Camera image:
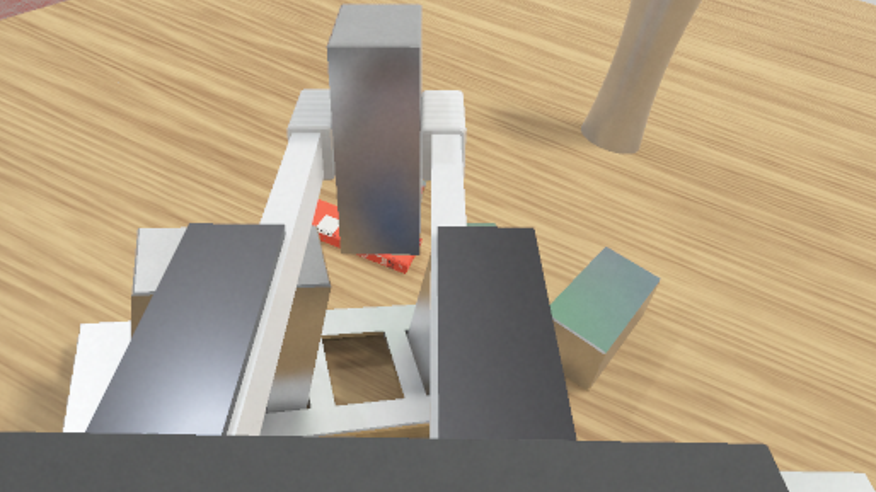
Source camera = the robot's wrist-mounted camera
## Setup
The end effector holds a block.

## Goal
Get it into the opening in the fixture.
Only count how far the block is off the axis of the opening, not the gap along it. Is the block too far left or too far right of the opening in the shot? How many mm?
Left, 3.2 mm
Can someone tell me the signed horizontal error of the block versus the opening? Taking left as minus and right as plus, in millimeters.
-3.2 mm
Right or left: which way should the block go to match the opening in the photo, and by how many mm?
Right, 3.2 mm
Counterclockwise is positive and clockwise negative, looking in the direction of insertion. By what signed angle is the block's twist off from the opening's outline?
-17°
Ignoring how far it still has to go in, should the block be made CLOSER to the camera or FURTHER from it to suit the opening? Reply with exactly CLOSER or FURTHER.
FURTHER
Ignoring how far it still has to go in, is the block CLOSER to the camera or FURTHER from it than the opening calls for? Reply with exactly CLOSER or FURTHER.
CLOSER
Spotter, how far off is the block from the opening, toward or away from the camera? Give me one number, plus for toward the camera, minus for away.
+9.5 mm
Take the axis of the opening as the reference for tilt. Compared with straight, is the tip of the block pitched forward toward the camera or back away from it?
The tip is pitched back away from the camera.
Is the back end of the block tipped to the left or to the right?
left
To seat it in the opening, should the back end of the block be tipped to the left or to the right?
right
